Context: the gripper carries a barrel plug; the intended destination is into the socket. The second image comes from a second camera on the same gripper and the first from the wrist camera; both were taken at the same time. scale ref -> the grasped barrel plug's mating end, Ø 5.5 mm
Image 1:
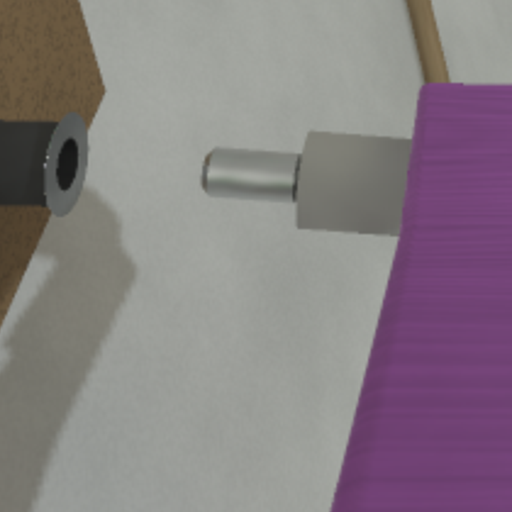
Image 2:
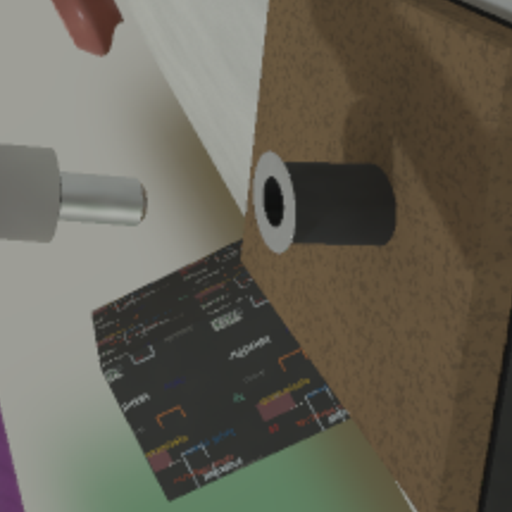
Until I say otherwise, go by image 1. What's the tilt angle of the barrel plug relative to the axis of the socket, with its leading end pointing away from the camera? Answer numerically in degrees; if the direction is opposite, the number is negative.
-3

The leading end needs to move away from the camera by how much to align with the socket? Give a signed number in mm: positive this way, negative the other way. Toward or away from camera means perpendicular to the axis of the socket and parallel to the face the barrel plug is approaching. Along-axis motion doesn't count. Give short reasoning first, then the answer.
Image 1: leading end at (205, 171), socket at (67, 164)
Image 2: leading end at (141, 202), socket at (273, 201)
Let g be the gap along the axis, d the offset away from image 1's camera, and s the offset downward in image 1
s ≈ 0.4 mm
In image 1 it looks 14.4 mm out along the axis: 0.93 g + 0.37 d = 14.4
In image 2 it looks 0.4 mm across the axis (down is positive): -0.98 d - 0.22 s = 0.4
Solving: g = 15.7 mm, d = -0.5 mm
Answer: +0.5

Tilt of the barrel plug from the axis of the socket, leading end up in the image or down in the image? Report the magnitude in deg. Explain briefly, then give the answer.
Leading end at (205, 171)
20 mm back along its center line: (384, 185)
If it were straight, that would be at (384, 175)
The difference has a component of 9.9 px down in the image
At about 9.19 px/mm, that's 9.9 / 9.19 = 1.1 mm
Its rear end leans asin(1.1 / 20) = 3° that way, so its leading end points up in the image
Answer: up, 3 degrees
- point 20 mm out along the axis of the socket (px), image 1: (245, 168)
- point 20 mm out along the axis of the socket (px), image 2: (104, 197)
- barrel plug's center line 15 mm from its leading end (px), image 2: (15, 192)
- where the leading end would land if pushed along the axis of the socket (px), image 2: (275, 205)
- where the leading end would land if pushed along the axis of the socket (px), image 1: (65, 167)

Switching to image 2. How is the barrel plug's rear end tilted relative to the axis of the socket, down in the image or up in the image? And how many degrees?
up, 3 degrees

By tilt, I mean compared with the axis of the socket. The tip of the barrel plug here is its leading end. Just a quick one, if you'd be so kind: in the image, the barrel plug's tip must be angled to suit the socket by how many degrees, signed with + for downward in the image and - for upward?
-3°

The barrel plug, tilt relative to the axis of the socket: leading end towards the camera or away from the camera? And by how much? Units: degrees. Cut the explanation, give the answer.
away, 2 degrees

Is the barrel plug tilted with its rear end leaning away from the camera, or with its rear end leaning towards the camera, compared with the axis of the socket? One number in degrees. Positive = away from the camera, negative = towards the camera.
-2
